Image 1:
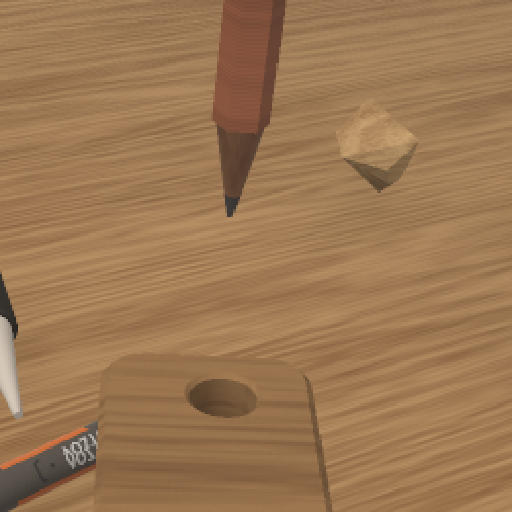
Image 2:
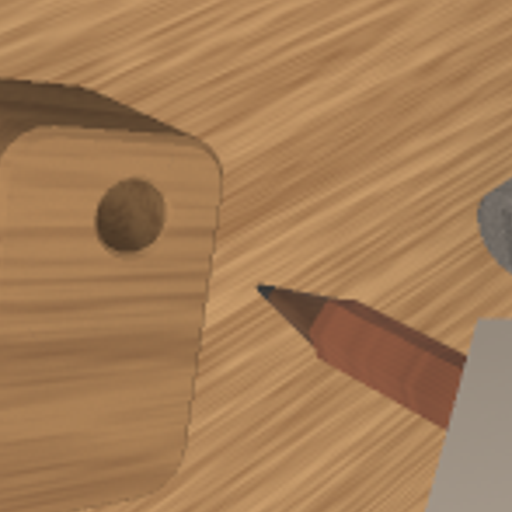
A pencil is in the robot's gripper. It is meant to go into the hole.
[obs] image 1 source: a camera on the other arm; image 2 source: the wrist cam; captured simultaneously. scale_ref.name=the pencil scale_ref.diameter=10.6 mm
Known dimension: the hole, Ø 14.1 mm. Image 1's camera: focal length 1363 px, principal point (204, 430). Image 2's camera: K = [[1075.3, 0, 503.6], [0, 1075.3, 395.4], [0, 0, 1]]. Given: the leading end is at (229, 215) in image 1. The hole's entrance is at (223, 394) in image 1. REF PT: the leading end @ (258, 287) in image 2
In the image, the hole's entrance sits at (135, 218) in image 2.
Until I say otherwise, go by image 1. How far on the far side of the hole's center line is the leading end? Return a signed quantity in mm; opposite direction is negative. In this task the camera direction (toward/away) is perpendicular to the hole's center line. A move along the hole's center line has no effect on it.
0.9
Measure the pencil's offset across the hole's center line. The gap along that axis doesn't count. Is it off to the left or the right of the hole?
left
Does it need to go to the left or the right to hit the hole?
right
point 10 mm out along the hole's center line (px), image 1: (227, 354)
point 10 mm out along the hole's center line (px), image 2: (164, 235)
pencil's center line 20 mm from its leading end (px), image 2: (339, 330)
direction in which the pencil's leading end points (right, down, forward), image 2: [-0.74, -0.38, 0.55]
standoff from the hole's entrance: 40.7 mm
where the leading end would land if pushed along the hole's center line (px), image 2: (126, 212)
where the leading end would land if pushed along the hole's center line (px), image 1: (214, 390)
